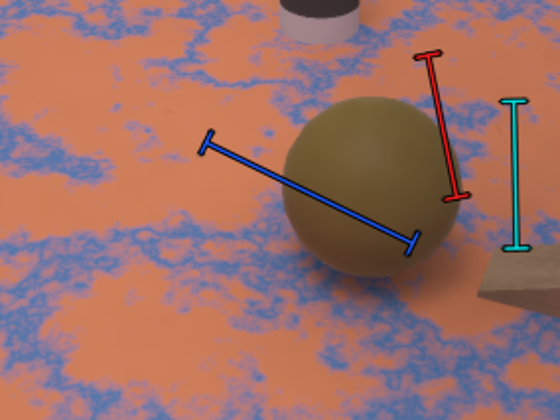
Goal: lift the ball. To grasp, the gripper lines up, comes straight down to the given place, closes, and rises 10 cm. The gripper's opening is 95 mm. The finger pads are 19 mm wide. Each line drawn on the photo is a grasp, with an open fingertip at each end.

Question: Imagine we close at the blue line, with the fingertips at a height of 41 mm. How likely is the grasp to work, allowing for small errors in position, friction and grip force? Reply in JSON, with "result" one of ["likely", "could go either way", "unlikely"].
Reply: {"result": "unlikely"}
